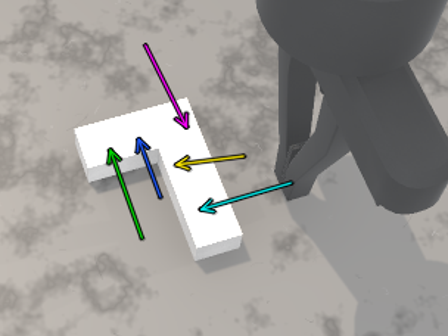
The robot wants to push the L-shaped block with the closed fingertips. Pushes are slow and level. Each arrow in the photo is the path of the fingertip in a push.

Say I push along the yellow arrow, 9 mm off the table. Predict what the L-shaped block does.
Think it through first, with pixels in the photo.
The push goes from (244, 156) to (176, 164).
In the photo, it goes mostly left.
The center of mass is at (166, 167).
The push's line passes through the center of mass.
Pushing left, through the center of mass, slides it with almost no turn.
Answer: It slides along with almost no turn.
